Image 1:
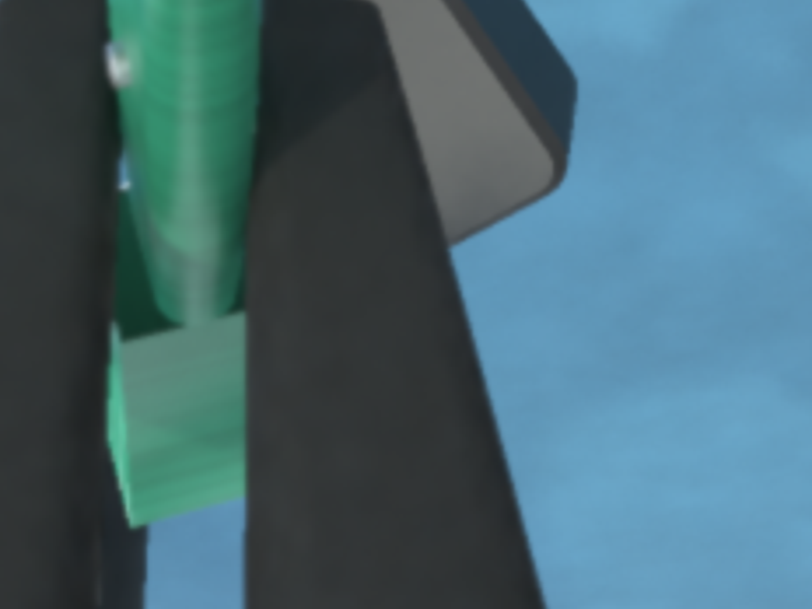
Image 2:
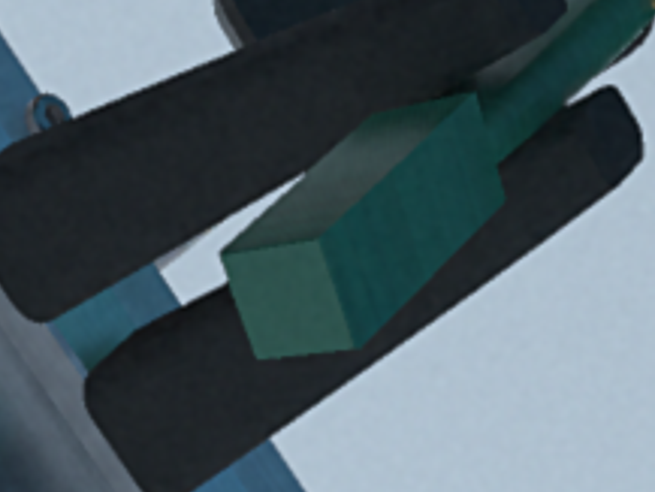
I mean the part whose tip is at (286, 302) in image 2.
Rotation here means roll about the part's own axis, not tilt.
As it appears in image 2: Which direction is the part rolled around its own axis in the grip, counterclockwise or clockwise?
clockwise
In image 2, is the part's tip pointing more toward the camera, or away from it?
toward
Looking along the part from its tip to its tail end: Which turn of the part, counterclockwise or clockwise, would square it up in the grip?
counterclockwise
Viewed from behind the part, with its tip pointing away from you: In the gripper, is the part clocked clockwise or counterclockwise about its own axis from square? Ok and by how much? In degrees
16° counterclockwise
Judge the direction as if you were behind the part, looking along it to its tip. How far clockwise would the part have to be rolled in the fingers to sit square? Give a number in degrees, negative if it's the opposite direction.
16
